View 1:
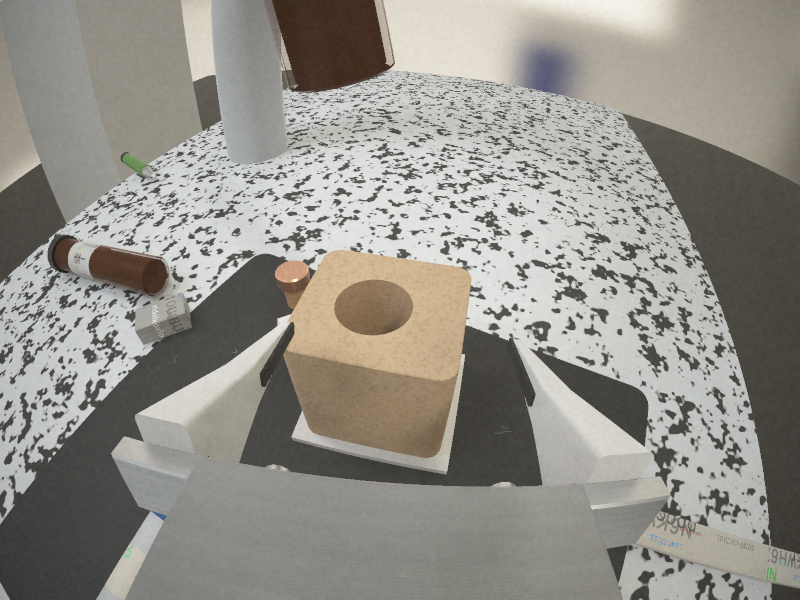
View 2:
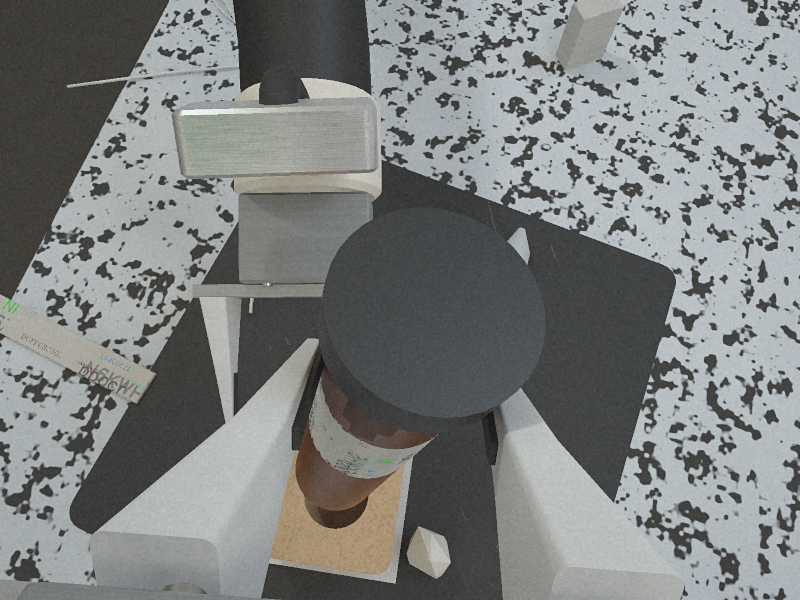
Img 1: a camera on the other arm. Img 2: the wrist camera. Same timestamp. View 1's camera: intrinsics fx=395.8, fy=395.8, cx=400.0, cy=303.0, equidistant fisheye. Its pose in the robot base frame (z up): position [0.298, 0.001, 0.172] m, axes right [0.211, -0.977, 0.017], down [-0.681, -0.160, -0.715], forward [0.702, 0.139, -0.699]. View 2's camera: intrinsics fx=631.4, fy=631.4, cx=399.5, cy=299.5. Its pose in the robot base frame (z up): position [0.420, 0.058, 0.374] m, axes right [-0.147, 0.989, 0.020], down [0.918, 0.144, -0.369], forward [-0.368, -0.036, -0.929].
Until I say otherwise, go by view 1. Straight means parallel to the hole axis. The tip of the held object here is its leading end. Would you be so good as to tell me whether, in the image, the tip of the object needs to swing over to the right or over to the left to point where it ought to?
It needs to swing 11° over to the left.

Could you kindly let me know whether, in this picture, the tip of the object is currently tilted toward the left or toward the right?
The tip is tilted toward the right.

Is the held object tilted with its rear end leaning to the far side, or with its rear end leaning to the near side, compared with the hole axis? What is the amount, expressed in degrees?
Near side, 1°

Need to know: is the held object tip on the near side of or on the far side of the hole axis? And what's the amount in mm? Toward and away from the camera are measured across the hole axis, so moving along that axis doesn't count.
Near side, 0.9 mm

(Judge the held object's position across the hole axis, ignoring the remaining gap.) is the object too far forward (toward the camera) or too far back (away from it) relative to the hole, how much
too far forward, 0.9 mm

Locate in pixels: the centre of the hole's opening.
(373, 305)

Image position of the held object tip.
(342, 76)

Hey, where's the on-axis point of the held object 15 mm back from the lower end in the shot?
(329, 22)

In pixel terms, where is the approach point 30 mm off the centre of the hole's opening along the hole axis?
(371, 240)

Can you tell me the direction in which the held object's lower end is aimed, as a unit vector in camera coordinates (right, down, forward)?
[0.16, 0.68, 0.72]

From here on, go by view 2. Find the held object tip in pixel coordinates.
(336, 468)

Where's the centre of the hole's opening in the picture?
(336, 494)

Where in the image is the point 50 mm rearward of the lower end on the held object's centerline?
(356, 436)

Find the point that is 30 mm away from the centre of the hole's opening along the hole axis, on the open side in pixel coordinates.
(331, 488)

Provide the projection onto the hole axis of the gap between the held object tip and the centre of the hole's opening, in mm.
83.9 mm

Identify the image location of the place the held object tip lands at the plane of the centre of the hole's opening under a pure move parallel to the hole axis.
(349, 490)

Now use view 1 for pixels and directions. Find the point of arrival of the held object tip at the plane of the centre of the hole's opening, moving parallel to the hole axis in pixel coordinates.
(356, 308)
